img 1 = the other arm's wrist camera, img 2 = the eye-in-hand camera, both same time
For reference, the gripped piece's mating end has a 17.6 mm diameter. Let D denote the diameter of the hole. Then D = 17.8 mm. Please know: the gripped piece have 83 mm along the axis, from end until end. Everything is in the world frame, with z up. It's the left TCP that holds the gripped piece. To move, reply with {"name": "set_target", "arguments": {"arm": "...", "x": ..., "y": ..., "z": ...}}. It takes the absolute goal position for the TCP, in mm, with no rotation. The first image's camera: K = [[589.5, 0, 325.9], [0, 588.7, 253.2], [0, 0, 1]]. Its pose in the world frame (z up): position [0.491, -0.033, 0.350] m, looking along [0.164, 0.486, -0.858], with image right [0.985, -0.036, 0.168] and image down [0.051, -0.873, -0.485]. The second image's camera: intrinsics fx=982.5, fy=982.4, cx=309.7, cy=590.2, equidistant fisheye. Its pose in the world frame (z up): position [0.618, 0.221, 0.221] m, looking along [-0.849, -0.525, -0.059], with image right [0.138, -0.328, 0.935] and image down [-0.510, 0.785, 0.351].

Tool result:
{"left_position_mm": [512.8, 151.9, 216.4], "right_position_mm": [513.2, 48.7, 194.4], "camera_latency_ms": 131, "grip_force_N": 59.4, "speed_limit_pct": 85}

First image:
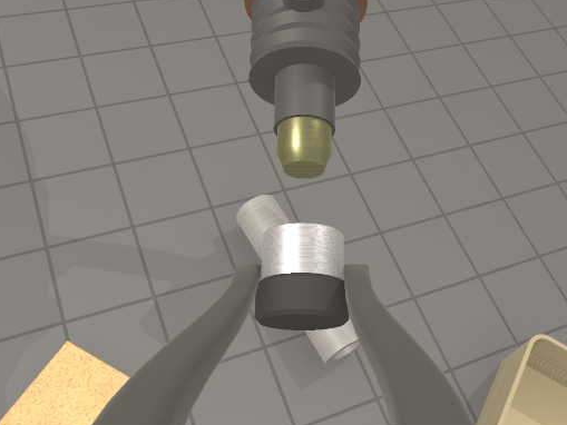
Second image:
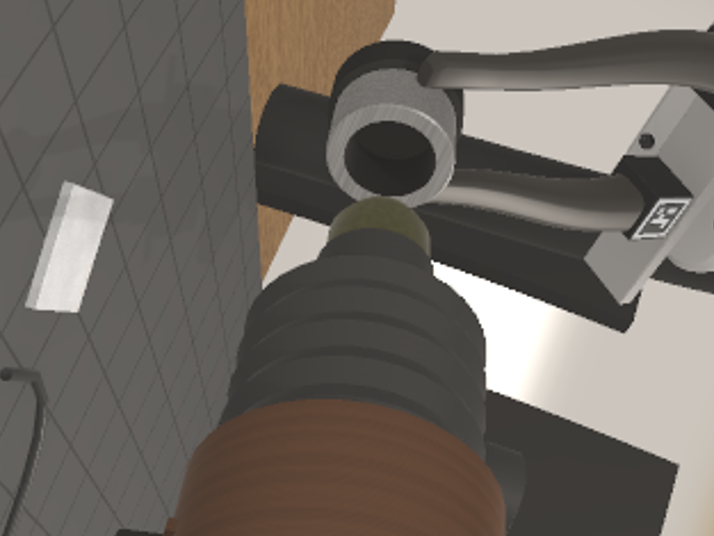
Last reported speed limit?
85%
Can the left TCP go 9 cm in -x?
{"name": "set_target", "arguments": {"arm": "left", "x": 422.8, "y": 151.9, "z": 216.4}}
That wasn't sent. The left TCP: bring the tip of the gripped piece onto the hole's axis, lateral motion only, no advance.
{"name": "set_target", "arguments": {"arm": "left", "x": 512.8, "y": 151.9, "z": 216.4}}
